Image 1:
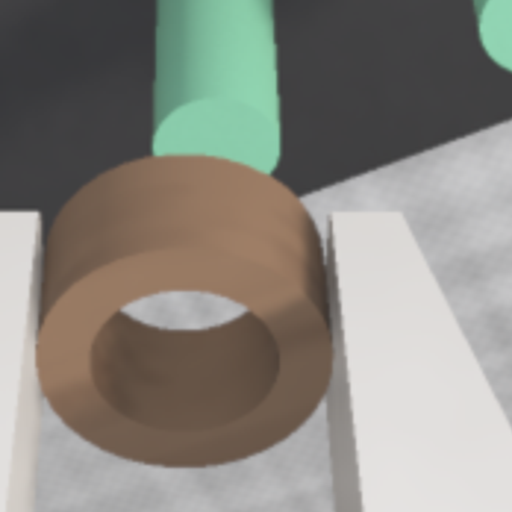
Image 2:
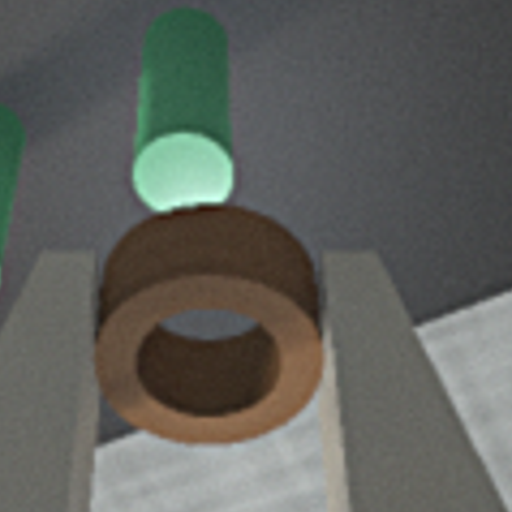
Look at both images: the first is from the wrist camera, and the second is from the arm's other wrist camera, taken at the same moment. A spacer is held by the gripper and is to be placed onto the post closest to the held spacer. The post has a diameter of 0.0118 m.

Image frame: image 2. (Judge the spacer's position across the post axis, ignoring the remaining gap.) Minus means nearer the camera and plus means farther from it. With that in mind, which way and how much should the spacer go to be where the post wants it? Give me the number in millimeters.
-2.5 mm

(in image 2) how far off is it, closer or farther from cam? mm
farther, 2.5 mm

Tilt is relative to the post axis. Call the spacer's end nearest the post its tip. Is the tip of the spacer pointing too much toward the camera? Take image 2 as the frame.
Yes

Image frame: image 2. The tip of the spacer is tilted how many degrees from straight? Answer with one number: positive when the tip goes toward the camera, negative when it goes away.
+3°

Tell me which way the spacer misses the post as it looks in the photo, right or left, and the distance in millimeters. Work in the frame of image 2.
Right, 2.9 millimeters

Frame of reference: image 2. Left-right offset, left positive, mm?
-2.9 mm

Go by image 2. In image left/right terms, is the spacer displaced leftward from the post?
No
